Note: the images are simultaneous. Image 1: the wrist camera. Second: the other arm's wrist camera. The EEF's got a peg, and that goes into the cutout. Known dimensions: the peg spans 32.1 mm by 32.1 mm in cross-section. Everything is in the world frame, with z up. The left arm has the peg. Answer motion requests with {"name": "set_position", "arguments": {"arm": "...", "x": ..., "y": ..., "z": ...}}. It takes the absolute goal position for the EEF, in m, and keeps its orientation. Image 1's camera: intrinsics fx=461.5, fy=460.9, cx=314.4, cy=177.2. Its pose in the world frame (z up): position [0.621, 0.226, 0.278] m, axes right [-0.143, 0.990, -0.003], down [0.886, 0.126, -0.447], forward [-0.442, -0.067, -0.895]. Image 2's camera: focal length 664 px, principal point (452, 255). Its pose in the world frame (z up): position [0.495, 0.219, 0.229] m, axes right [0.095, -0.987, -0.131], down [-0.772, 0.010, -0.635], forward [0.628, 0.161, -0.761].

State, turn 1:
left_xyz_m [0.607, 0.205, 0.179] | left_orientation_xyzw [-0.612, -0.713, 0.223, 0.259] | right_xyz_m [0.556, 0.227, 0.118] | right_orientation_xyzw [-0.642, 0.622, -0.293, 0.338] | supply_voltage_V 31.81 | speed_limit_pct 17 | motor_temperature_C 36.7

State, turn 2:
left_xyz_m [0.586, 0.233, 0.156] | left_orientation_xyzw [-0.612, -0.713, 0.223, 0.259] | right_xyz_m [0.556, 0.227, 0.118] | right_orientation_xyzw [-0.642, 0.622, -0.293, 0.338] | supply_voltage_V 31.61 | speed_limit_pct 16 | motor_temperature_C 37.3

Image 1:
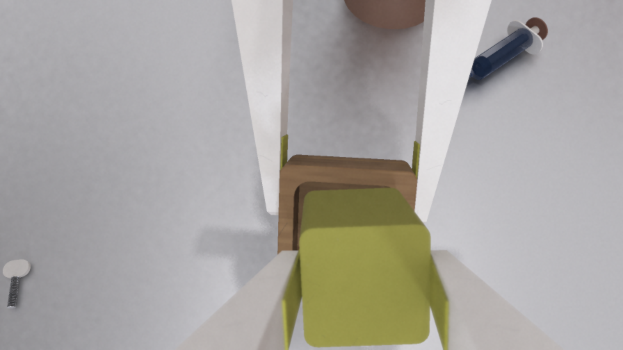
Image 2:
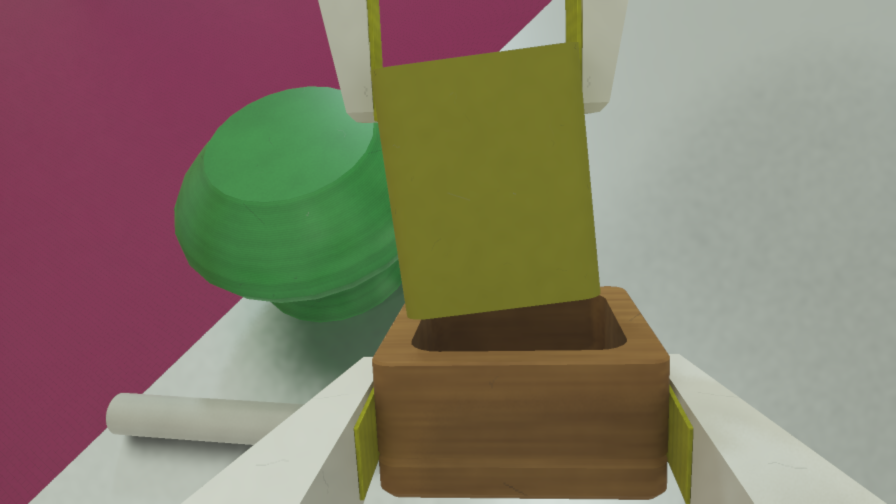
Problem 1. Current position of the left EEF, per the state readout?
[0.586, 0.233, 0.156]

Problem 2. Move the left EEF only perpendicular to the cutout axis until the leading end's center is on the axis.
{"name": "set_position", "arguments": {"arm": "left", "x": 0.588, "y": 0.230, "z": 0.155}}
